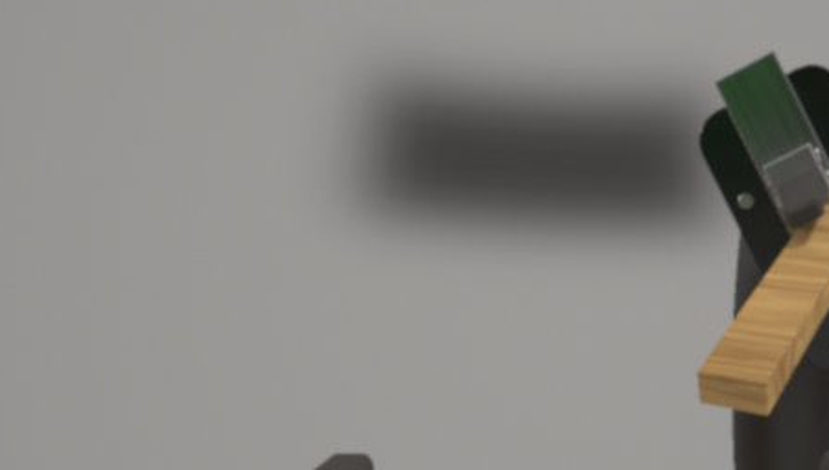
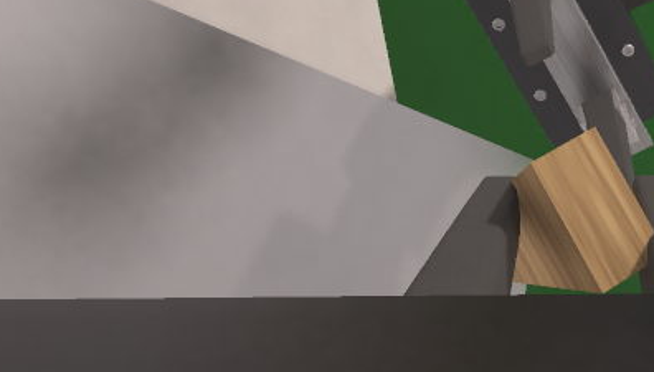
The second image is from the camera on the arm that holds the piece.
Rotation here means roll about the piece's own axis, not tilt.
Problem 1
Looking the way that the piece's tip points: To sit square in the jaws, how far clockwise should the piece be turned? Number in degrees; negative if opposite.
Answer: 30.0

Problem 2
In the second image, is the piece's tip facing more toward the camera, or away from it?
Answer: Away

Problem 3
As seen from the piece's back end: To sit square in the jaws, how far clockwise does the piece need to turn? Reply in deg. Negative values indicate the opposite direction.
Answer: 30.0

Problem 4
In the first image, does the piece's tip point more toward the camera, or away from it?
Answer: Toward
